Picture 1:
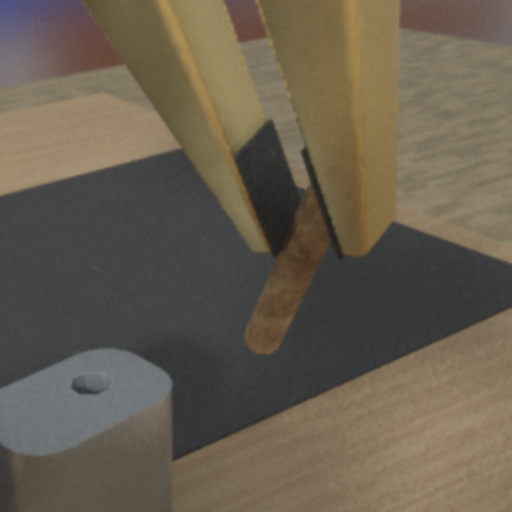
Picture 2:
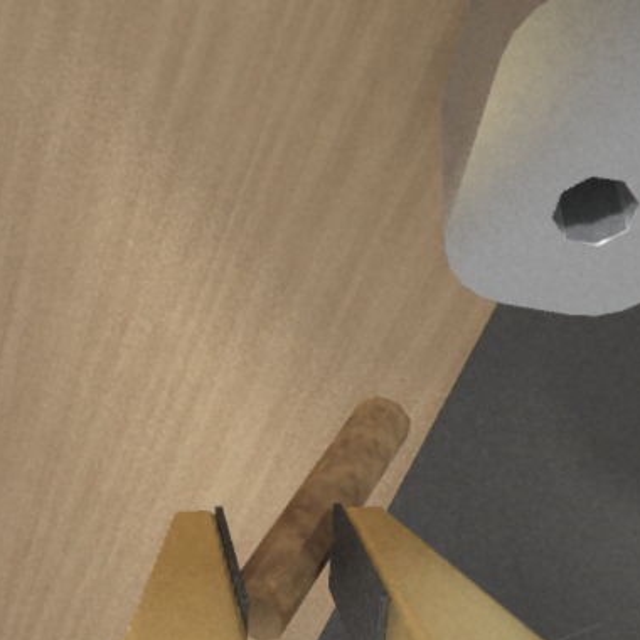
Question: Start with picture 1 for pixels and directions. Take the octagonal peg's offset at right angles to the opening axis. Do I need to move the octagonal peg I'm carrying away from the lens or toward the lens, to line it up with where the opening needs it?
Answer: I need to move it toward the lens.
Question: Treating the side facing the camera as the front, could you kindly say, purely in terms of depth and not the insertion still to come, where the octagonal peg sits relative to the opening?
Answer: Behind it
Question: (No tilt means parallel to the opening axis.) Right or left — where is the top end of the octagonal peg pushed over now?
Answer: It is pushed over to the right.
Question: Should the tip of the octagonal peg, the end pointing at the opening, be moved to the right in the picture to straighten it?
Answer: Yes
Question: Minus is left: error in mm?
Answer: 35.0 mm
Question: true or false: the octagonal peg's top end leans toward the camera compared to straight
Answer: true
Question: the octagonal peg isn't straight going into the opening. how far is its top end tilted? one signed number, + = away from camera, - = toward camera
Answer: -14.4°
